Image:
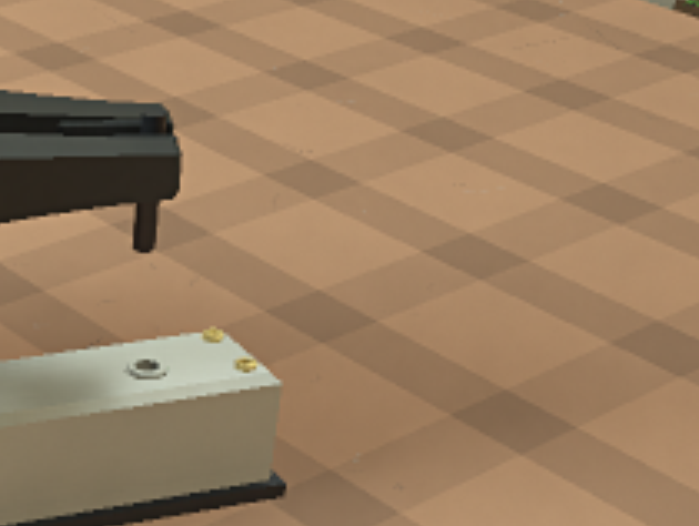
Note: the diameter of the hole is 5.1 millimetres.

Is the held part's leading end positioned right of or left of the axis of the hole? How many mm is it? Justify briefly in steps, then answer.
Leading end at (143, 247), hole at (146, 365)
Gap along the axis ≈ 24.5 mm
Pushed straight in, it lands at (135, 365)
Its miss has a component of 11.5 px left
Scale that way ≈ 5.07 px/mm
Offset = 11.5 / 5.07 = 2.3 mm
Final answer: 2.3 mm left
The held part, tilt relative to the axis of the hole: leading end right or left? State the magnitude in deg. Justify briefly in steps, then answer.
Leading end at (143, 247)
20 mm back along its center line: (151, 147)
If it were straight, that would be at (151, 142)
The difference has a component of 1.0 px right
At about 5.52 px/mm, that's 1.0 / 5.52 = 0.2 mm
Its tail end leans asin(0.2 / 20) = 1° that way, so its leading end points left
Final answer: 1° left
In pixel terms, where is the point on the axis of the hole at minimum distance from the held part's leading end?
(155, 247)
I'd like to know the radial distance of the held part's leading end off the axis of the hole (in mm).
2.3
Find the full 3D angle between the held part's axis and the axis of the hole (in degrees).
7
